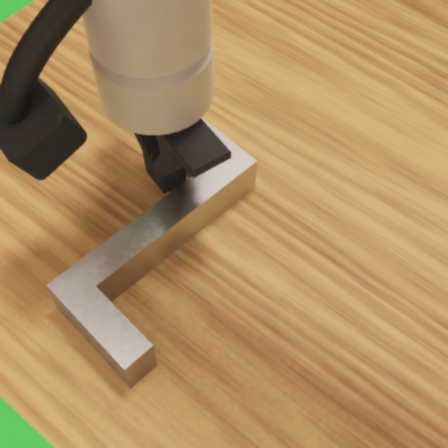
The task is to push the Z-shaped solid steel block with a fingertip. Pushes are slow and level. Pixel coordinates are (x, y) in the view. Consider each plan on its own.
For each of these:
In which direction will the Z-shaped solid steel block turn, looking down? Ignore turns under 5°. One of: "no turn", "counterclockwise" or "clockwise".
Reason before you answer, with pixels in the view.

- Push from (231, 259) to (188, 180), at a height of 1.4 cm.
Center of mass: (159, 232)
Looking along the push, its line passes 2.9 cm right of the center of mass.
Pushing on the right turns it counterclockwise.
Answer: counterclockwise

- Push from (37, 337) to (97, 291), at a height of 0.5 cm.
Center of mass: (159, 232)
Looking along the push, its line passes 0.1 cm right of the center of mass.
That leaves almost no lever to turn it.
Answer: no turn
